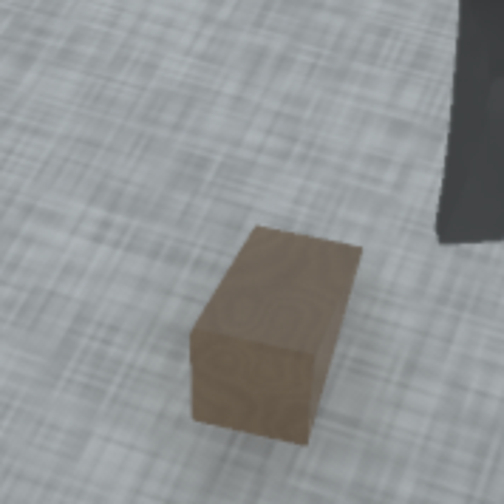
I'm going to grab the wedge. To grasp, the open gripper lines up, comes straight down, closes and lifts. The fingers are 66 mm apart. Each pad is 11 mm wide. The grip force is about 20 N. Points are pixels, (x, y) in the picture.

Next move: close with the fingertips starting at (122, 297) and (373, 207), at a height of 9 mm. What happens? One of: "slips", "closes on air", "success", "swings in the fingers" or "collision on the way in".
slips
